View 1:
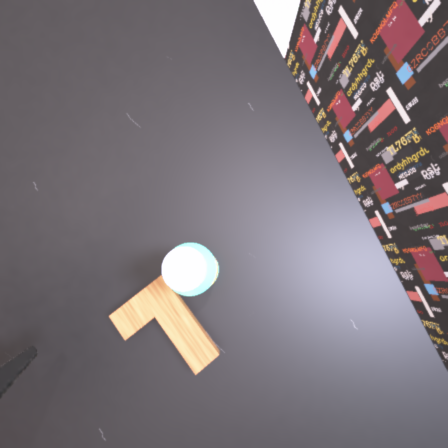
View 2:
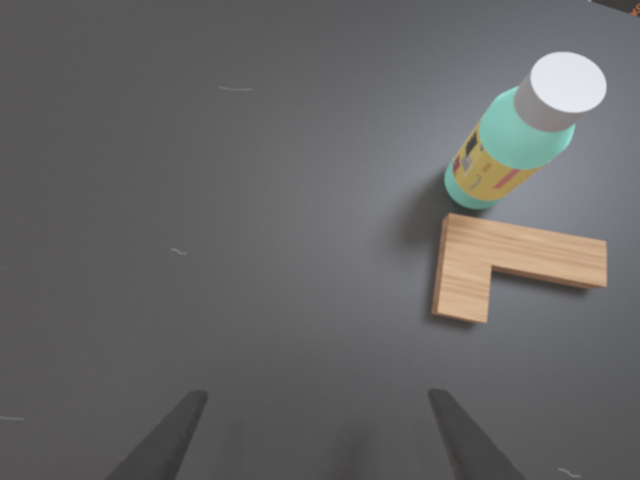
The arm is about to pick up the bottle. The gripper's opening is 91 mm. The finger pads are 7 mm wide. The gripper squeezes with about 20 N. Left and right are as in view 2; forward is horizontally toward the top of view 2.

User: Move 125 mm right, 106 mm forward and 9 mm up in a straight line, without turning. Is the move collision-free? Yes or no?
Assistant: Yes
